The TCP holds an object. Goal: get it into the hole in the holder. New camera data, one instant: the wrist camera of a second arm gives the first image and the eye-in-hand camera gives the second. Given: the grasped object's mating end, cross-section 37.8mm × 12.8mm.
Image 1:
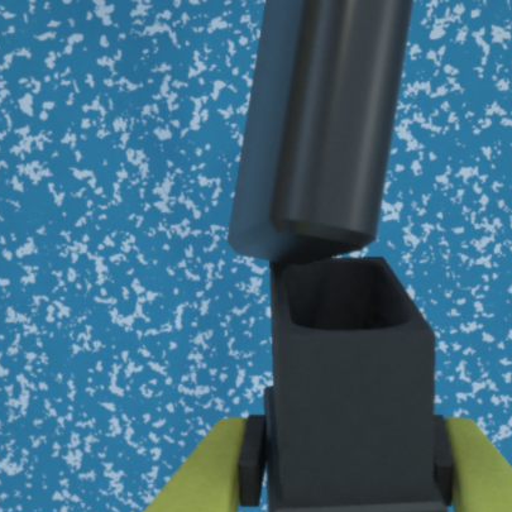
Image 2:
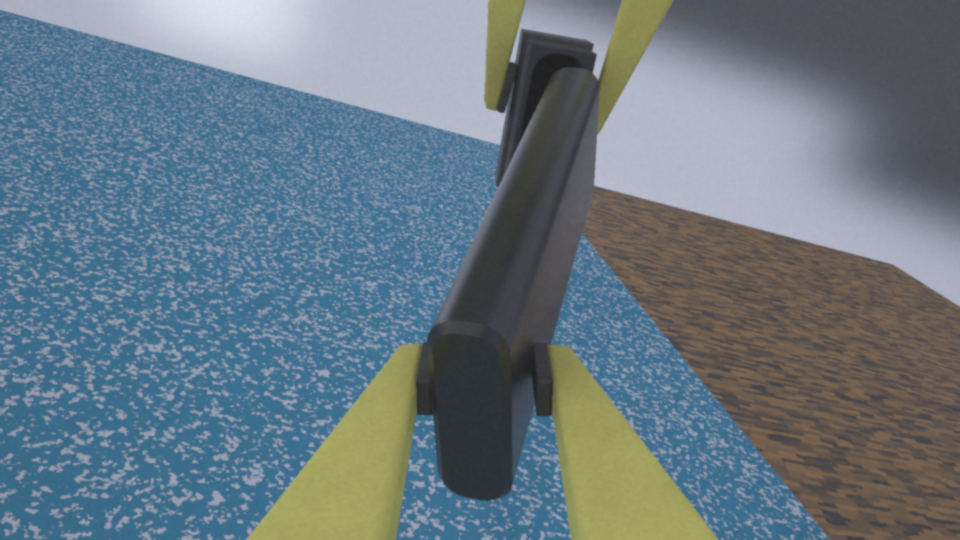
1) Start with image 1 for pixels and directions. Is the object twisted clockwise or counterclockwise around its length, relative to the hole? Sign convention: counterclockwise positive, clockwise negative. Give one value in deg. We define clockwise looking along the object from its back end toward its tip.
+9.3

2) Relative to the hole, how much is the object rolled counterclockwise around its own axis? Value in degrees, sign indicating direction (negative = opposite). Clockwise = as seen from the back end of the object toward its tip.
+9.3

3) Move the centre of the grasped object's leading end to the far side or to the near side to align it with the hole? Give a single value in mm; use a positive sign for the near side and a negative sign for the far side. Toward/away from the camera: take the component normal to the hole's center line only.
-0.5

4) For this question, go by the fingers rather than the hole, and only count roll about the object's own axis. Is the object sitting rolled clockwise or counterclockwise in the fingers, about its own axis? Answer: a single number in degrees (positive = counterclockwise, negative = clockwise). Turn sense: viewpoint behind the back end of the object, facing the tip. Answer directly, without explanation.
+1.8

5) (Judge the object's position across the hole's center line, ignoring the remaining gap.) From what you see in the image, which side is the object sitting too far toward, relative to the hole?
The left

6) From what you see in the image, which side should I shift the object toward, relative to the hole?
The right

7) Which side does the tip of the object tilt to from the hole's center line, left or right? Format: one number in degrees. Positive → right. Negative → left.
-9.9

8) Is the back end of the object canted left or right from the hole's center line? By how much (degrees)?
9.9° right

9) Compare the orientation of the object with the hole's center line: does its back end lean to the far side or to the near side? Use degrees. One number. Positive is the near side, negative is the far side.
-17.7

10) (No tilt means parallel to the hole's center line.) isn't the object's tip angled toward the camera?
yes

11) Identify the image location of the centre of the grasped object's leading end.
(292, 250)

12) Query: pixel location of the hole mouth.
(340, 289)

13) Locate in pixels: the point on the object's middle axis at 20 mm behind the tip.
(316, 96)

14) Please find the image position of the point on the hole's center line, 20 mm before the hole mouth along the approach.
(338, 131)

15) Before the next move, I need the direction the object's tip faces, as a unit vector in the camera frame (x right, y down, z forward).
[-0.15, 0.99, -0.03]

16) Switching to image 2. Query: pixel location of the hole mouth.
(548, 129)

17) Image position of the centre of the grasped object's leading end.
(572, 136)

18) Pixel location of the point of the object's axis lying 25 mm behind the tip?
(556, 180)

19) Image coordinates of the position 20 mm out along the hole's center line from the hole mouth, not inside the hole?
(554, 143)

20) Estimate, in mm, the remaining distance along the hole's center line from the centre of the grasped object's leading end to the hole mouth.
5.3 mm

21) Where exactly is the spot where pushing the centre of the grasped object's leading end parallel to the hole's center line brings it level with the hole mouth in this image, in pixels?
(570, 132)

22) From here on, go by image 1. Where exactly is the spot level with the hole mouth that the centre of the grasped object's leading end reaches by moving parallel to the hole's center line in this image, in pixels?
(293, 291)

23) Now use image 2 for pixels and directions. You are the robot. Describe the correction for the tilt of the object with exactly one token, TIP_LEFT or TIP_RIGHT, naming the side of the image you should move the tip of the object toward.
TIP_LEFT

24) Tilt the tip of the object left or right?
Left

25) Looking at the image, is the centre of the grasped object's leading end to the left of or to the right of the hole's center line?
Right

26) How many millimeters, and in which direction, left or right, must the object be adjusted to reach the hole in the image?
6.0 mm, left

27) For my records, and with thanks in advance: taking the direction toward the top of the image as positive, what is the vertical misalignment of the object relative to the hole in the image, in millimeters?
-0.8 mm

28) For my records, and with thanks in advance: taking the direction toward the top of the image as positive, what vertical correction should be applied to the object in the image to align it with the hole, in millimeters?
+0.8 mm
